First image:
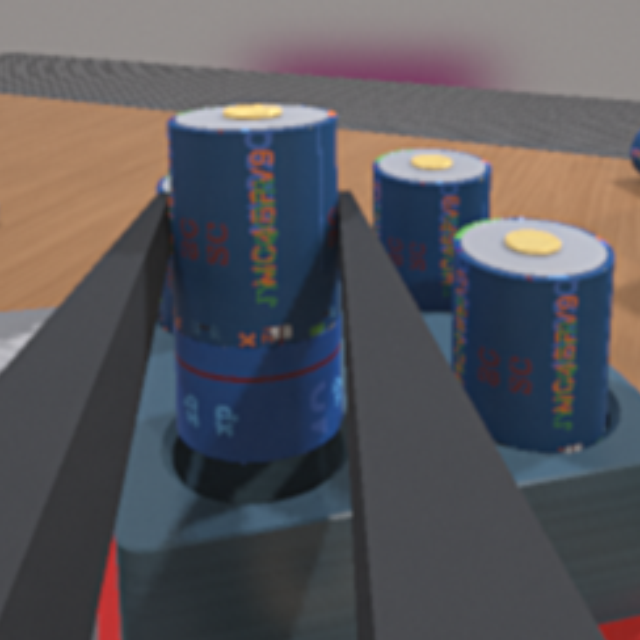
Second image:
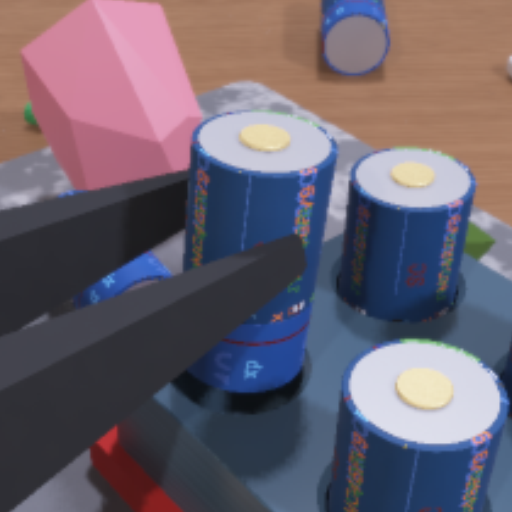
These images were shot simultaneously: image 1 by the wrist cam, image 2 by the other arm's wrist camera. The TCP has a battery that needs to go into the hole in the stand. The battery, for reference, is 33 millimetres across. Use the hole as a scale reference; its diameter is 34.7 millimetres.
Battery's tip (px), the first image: [260, 417]
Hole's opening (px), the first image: [258, 437]
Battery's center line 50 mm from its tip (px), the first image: [253, 171]
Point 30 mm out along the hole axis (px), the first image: [255, 297]
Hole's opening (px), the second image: [238, 363]
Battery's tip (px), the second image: [239, 352]
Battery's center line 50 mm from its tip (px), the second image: [259, 183]
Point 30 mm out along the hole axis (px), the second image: [240, 272]
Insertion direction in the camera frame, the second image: [0.04, 0.77, 0.63]
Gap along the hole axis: 4 mm
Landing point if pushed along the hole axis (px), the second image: [239, 364]
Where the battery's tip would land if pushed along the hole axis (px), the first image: [260, 436]

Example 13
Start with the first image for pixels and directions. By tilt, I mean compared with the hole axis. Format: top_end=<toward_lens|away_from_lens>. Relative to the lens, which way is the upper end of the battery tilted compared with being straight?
top_end=away_from_lens

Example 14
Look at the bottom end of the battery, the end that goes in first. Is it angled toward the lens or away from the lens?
toward

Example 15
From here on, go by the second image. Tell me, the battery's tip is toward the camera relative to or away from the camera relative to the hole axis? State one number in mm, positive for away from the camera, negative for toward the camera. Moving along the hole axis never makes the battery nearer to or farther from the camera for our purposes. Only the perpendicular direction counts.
0
